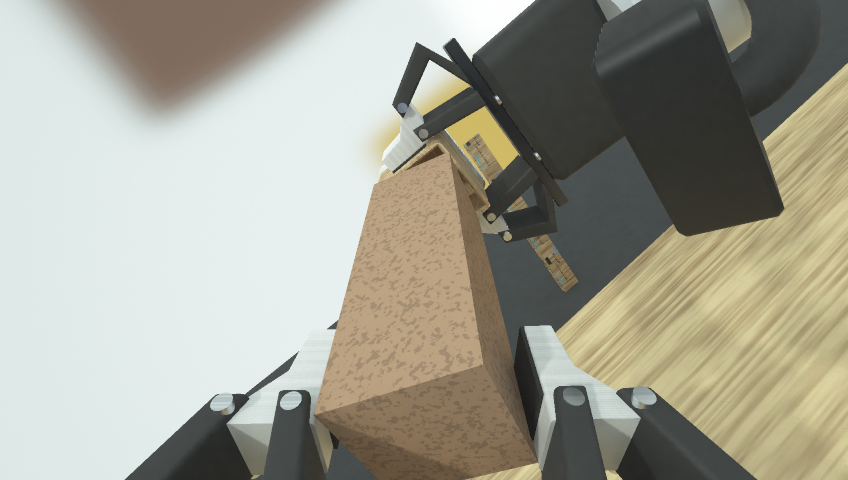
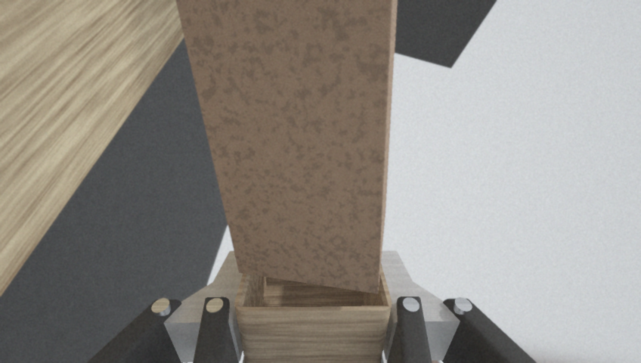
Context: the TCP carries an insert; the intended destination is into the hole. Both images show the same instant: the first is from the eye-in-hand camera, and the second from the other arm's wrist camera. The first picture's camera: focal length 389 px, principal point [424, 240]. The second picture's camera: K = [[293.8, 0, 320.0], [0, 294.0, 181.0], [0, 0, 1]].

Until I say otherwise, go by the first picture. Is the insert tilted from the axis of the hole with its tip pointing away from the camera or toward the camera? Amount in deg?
toward, 4°
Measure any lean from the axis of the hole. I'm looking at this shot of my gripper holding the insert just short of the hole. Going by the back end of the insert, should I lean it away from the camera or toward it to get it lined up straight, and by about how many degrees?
Toward the camera, 4°
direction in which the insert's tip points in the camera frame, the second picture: [0.05, 0.89, 0.44]
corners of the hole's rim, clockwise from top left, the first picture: [377, 195], [437, 146], [485, 205], [426, 247]
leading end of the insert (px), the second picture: [321, 238]
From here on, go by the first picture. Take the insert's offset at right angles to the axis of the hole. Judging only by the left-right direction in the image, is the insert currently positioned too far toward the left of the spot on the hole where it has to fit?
Yes
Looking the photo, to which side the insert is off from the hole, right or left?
Left
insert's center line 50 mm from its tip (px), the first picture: [428, 262]
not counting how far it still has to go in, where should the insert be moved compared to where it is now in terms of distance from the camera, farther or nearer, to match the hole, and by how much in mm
farther, 1.6 mm
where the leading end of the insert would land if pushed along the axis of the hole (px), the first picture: [427, 197]
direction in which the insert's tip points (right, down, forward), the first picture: [0.00, -0.53, 0.85]
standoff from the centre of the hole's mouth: 6.5 mm
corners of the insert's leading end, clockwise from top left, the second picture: [285, 203], [385, 211], [378, 293], [238, 272]
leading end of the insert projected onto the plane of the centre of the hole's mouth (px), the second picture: [321, 254]
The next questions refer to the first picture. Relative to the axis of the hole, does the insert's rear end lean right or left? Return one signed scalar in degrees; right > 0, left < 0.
1
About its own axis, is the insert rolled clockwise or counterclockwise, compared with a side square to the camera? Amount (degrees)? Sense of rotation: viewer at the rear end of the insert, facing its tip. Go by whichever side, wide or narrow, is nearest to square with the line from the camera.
counterclockwise, 23°
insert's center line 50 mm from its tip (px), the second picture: [311, 73]
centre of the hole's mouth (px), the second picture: [313, 254]
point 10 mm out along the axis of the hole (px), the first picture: [431, 208]
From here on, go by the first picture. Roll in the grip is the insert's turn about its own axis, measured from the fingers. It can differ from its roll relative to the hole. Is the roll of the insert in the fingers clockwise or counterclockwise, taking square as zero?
counterclockwise
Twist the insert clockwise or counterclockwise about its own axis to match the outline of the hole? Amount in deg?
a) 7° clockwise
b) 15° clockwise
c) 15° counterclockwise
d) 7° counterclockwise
c
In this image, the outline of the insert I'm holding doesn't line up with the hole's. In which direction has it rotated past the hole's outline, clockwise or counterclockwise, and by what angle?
Clockwise, 15°.
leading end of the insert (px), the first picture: [427, 202]
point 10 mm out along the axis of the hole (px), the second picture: [313, 230]
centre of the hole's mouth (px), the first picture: [431, 200]
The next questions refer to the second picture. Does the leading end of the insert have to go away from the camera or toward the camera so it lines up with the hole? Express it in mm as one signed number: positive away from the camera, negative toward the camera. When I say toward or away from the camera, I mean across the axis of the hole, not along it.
-0.4
